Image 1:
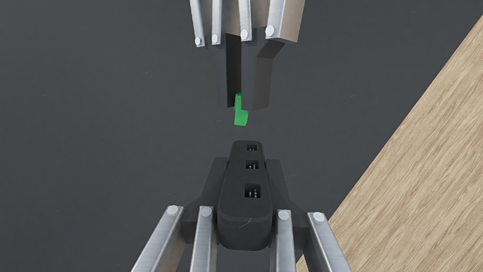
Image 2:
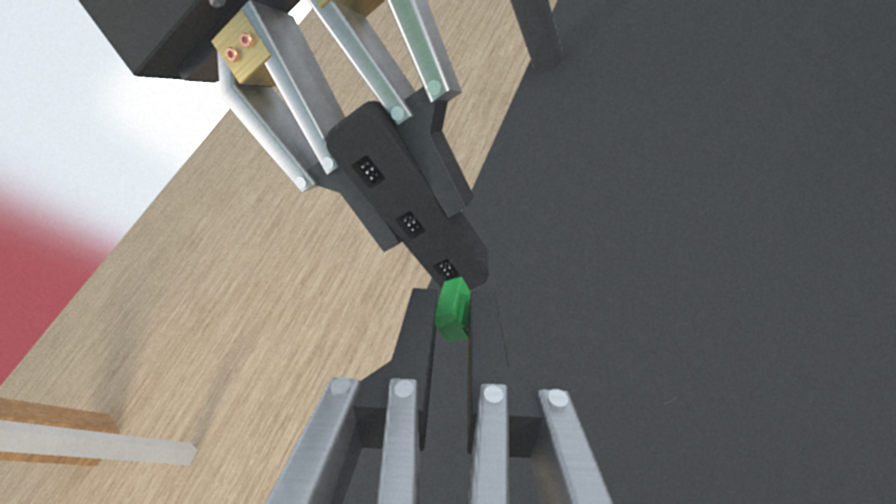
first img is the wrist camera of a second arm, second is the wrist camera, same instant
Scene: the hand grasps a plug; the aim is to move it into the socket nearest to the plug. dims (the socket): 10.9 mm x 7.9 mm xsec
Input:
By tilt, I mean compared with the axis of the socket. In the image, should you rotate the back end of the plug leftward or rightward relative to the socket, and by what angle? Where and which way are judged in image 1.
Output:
Leftward, 5°

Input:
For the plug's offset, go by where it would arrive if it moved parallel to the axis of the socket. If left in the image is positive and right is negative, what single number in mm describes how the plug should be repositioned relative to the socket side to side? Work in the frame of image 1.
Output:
-8.4 mm

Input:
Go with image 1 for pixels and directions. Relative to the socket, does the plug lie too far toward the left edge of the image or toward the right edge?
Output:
It lies too far toward the left edge.

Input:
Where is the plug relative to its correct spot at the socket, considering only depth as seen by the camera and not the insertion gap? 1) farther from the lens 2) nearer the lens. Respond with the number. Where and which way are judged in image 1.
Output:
2

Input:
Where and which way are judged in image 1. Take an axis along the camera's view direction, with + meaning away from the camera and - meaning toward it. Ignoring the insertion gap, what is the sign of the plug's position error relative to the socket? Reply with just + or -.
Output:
-

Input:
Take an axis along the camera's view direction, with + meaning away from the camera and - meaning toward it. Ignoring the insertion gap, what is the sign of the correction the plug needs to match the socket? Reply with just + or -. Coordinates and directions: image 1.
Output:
+

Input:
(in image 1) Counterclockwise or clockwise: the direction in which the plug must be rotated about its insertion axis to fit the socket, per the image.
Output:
counterclockwise

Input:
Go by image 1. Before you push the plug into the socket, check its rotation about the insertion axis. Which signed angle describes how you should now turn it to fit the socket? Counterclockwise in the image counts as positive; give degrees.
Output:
+6°

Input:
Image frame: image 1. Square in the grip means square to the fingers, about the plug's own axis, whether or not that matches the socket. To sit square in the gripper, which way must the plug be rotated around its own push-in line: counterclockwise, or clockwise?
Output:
It must be rotated clockwise, by 29 degrees.
